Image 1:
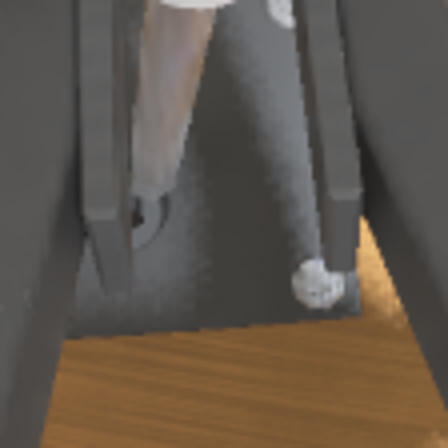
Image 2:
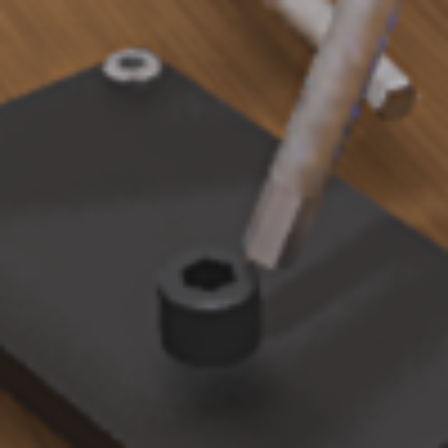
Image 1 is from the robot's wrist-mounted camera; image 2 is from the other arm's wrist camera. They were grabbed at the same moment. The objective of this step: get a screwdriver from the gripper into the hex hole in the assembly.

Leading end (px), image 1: (151, 179)
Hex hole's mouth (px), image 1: (121, 212)
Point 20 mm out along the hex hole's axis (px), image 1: (98, 232)
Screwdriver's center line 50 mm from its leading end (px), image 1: (170, 64)
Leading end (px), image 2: (267, 256)
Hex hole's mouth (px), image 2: (208, 274)
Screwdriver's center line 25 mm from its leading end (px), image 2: (347, 58)
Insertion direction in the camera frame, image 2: [-0.04, 0.76, 0.65]
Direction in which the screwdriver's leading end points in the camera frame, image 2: [-0.38, 0.75, 0.54]
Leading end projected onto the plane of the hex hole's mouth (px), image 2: (268, 279)
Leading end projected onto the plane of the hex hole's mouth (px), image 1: (154, 176)
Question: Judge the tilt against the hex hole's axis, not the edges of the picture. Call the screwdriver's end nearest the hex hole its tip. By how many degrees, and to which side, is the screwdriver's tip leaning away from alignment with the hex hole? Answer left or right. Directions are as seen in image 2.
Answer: 21 degrees, left
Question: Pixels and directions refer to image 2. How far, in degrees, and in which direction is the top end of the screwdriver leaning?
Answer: 21° to the right
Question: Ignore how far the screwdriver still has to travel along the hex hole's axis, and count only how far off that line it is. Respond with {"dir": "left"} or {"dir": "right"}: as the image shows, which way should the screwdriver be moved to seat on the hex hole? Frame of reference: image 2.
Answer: {"dir": "left"}
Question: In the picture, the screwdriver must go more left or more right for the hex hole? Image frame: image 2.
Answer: More left
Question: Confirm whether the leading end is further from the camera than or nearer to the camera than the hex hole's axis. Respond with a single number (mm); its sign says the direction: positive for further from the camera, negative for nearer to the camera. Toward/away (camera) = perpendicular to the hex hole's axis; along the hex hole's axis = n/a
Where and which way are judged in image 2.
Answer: -1.2
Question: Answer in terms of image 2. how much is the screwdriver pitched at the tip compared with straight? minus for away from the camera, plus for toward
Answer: +3°
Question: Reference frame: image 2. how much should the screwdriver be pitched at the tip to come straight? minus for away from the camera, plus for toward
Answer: -3°
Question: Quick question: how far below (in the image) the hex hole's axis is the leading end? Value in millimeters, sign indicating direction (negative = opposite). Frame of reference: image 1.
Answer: -4.8
